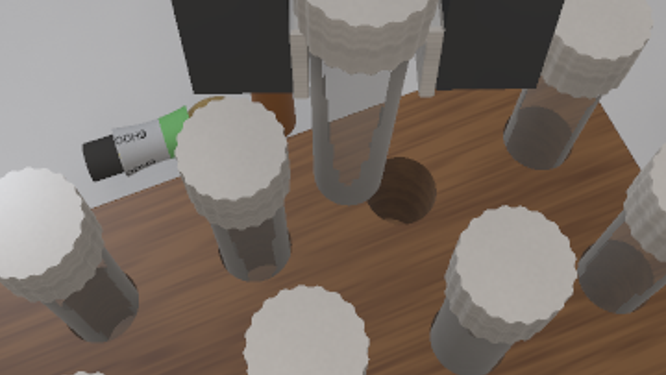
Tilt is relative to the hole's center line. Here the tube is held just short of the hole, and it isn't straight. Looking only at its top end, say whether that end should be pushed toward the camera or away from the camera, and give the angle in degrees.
Away from the camera, 6°
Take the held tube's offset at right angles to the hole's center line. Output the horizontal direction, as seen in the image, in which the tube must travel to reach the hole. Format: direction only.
right
